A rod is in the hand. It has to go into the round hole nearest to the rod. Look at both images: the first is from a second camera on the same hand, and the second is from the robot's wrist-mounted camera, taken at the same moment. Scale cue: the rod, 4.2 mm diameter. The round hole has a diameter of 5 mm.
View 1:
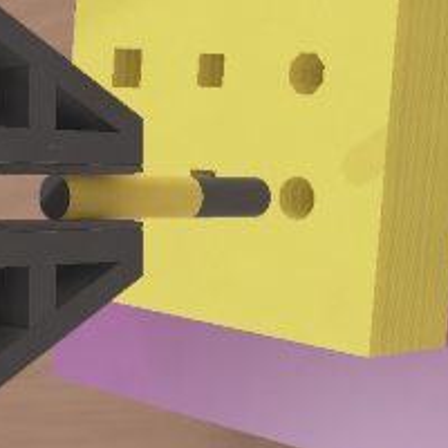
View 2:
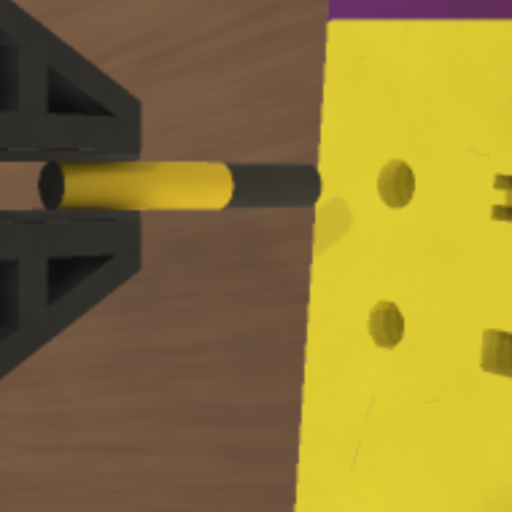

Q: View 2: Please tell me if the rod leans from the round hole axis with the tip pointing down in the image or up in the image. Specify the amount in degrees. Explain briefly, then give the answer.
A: Tip at (306, 185)
20 mm back along its center line: (135, 185)
If it were straight, that would be at (135, 185)
The difference has a component of 0.0 px down in the image
At about 11.39 px/mm, that's 0.0 / 11.39 = 0.0 mm
Its back end leans asin(0.0 / 20) = 0° that way
Answer: 0°
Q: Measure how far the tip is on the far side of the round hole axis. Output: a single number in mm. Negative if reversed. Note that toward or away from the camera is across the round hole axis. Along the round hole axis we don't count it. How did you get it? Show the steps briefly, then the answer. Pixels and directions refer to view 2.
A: View 2: tip at (306, 185), round hole at (396, 184)
View 1: tip at (255, 197), round hole at (296, 198)
Let g be the gap along the axis, d the offset away from view 2's camera, and s the offset downward in view 2
s ≈ 0.1 mm
In view 2 it looks 8.2 mm out along the axis: 0.69 g + 0.72 d = 8.2
In view 1 it looks 4.3 mm out along the axis: 0.6 g - 0.8 d = 4.3
Solving: g = 9.8 mm, d = 2.0 mm
Answer: 2.0
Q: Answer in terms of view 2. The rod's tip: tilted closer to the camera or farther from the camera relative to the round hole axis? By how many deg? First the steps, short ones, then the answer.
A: Tip at (306, 185)
20 mm back along its center line: (135, 185)
If it were straight, that would be at (135, 185)
The difference has a component of 0.0 px farther from the camera
At about 6.68 px/mm, that's 0.0 / 6.68 = 0.0 mm
Its back end leans asin(0.0 / 20) = 0° that way
Answer: 0°
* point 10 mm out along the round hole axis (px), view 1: (238, 198)
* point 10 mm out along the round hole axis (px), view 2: (319, 184)
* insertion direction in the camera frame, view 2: [0.86, 0.00, 0.51]
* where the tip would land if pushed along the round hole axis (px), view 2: (380, 185)
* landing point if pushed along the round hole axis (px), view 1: (311, 197)
